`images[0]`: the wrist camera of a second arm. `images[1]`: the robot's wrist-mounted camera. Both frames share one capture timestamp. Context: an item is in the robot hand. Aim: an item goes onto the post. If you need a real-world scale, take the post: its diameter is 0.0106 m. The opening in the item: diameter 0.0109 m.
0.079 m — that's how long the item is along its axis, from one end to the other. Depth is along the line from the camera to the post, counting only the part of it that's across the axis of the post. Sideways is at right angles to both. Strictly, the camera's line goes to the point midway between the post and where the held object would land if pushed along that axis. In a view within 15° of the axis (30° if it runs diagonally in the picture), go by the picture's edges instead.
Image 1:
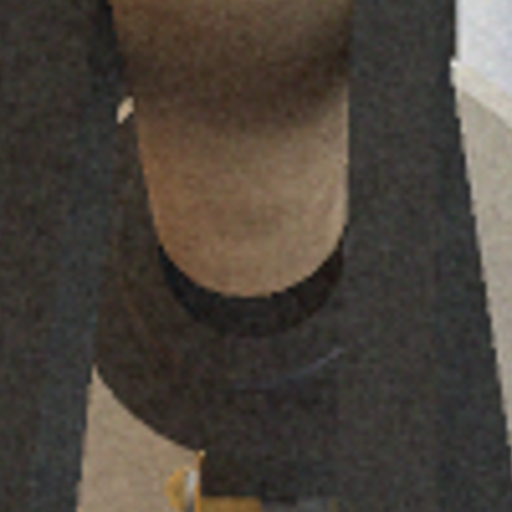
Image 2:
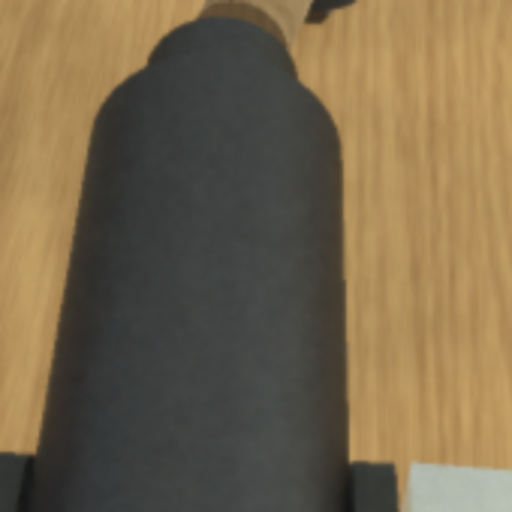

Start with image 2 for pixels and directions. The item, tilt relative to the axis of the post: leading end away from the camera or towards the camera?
away
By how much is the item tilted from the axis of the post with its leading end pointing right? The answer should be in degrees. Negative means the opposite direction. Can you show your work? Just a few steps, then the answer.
Leading end at x=222, y=81
50 mm back along its center line: x=195, y=452
If it were straight, that would be at x=55, y=445
The difference has a component of 128.9 px right
At about 12.54 px/mm, that's 128.9 / 12.54 = 10.3 mm
Its back end leans asin(10.3 / 50) = 12° that way, so its leading end points left
Final answer: -12
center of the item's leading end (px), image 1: x=253, y=238
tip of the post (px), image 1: x=250, y=199
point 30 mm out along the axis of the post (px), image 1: x=262, y=346
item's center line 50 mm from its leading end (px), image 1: x=291, y=287
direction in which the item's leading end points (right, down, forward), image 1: [0.03, -0.29, -0.96]
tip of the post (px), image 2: x=239, y=44
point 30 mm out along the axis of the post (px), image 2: x=155, y=227
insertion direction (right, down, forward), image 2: [0.22, -0.73, 0.65]
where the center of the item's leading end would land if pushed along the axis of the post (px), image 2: x=239, y=44
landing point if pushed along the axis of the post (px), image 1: x=250, y=200
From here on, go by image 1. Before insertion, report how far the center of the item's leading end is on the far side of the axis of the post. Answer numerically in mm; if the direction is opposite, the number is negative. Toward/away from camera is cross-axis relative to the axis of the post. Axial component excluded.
-0.1
